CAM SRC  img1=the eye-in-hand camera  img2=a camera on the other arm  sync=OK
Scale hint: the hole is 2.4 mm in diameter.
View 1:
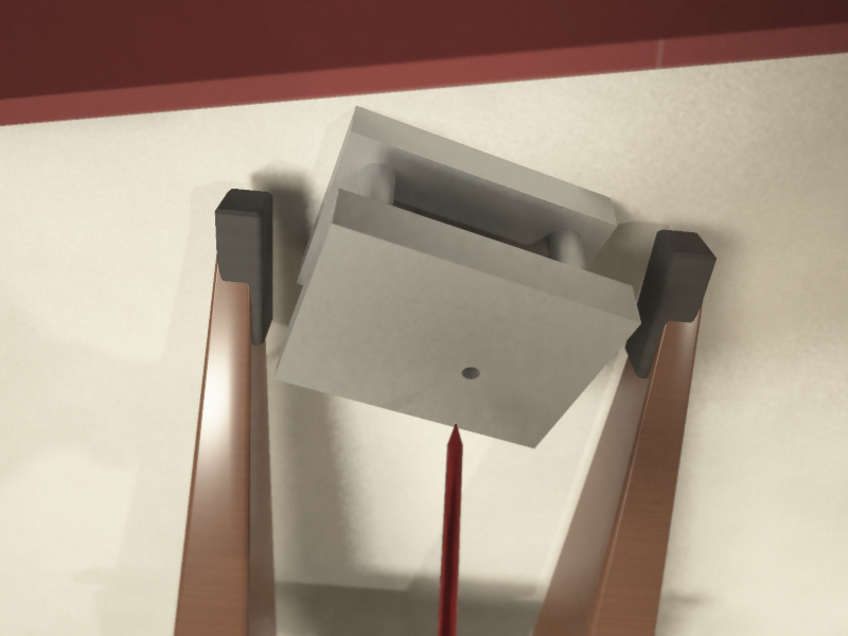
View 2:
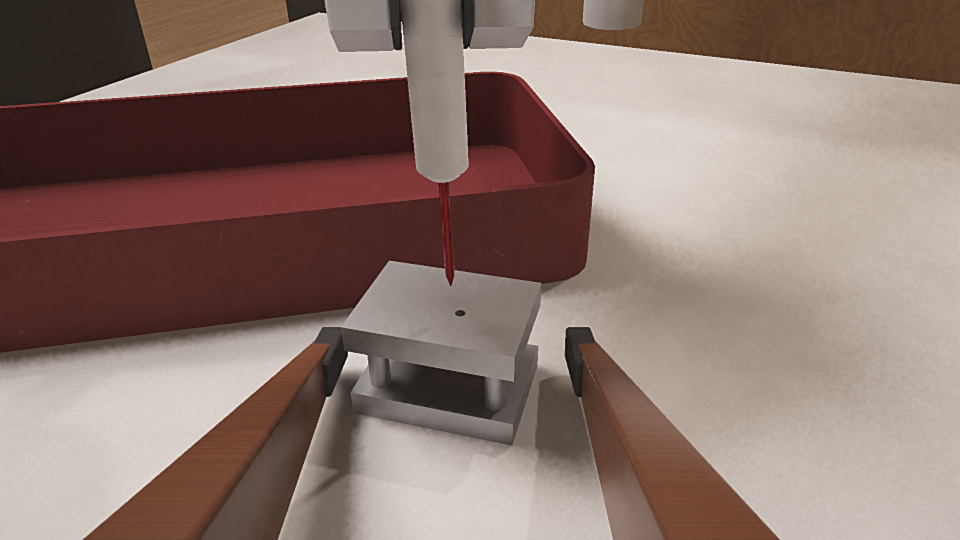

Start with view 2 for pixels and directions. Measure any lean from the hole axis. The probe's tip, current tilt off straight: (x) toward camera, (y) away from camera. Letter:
y
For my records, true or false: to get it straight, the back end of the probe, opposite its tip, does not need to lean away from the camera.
False
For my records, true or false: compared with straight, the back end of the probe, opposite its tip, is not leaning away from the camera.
True
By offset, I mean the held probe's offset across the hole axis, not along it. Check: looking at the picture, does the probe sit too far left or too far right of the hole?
Too far left
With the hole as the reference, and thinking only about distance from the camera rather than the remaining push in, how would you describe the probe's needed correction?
Further from the camera
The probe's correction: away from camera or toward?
Away from the camera.
